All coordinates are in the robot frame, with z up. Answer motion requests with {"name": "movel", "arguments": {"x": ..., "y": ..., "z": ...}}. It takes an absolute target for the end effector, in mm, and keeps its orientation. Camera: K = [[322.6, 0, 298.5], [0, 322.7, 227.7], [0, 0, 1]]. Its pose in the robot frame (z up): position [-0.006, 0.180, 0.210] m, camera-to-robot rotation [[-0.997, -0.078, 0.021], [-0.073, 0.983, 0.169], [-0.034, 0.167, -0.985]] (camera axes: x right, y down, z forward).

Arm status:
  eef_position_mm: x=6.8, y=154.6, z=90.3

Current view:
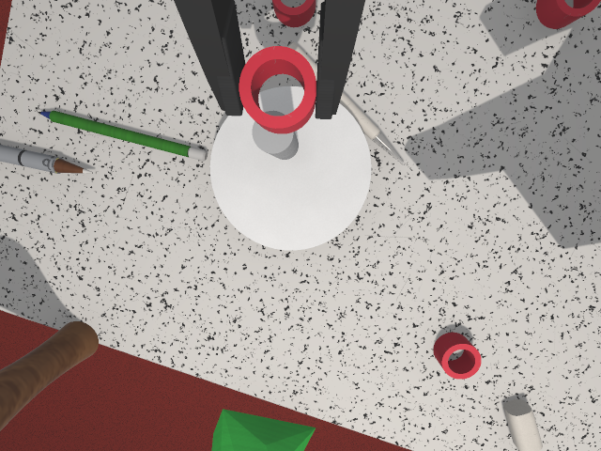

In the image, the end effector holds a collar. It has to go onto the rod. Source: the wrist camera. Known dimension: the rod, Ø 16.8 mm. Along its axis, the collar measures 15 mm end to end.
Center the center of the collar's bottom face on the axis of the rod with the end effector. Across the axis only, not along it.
{"name": "movel", "arguments": {"x": 10.7, "y": 165.5, "z": 90.3}}
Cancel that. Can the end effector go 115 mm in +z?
{"name": "movel", "arguments": {"x": 6.8, "y": 154.6, "z": 205.3}}
